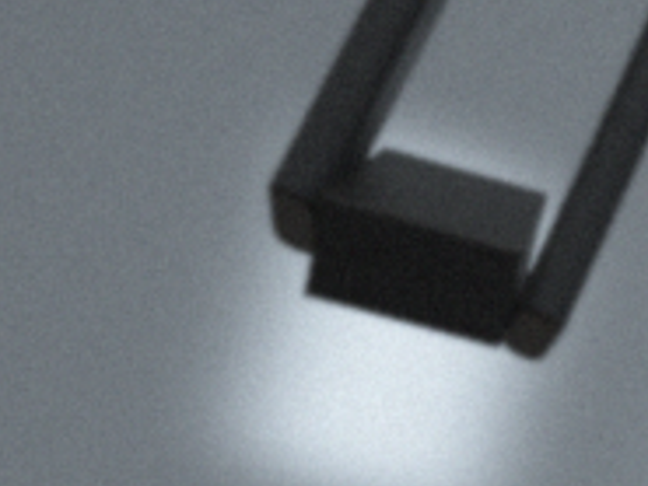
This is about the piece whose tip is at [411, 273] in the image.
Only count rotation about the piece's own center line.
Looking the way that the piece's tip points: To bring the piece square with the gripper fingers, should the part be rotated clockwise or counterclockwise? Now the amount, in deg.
Counterclockwise, 11°
